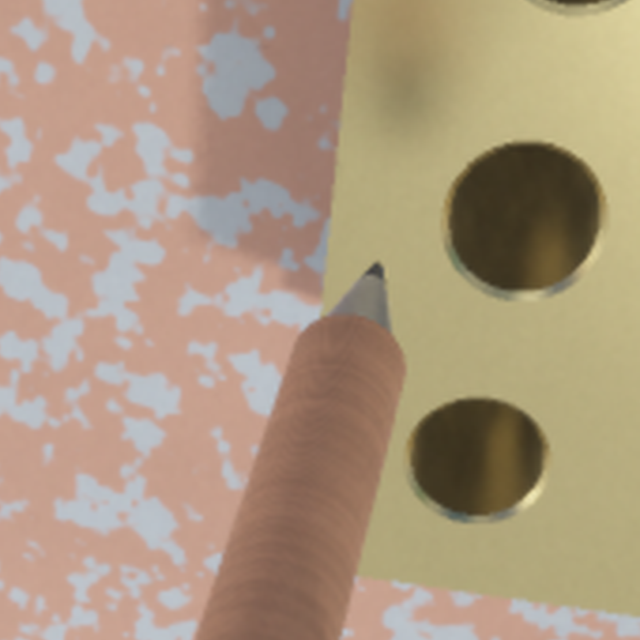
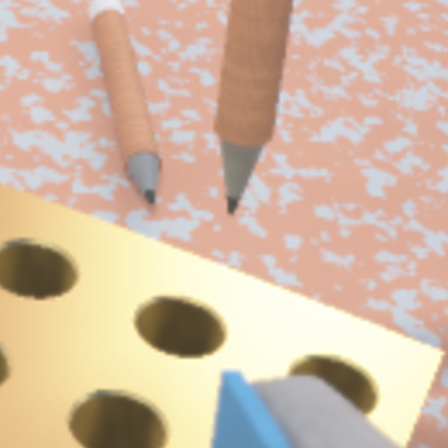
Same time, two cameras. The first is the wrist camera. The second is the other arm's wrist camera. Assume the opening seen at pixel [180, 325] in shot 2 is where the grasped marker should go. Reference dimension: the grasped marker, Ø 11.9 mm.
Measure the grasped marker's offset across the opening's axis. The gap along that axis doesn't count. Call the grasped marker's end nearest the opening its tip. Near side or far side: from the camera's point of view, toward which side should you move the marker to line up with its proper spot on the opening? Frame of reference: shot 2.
Near side

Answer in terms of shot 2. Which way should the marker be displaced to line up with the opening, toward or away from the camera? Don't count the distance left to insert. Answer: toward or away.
toward

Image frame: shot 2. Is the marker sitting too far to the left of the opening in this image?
No

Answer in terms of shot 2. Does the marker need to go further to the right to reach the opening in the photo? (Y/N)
N

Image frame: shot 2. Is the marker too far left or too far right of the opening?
right

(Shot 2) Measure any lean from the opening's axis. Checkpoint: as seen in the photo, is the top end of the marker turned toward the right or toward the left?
left

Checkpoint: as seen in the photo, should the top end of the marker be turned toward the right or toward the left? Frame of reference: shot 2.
right

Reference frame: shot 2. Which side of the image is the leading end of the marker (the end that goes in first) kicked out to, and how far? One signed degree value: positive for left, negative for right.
-4°

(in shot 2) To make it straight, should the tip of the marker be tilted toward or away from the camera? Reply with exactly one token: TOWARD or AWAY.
AWAY

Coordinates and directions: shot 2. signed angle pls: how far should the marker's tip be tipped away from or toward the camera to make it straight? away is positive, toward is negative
+4°

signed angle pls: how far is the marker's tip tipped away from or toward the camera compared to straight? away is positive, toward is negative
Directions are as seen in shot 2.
-4°
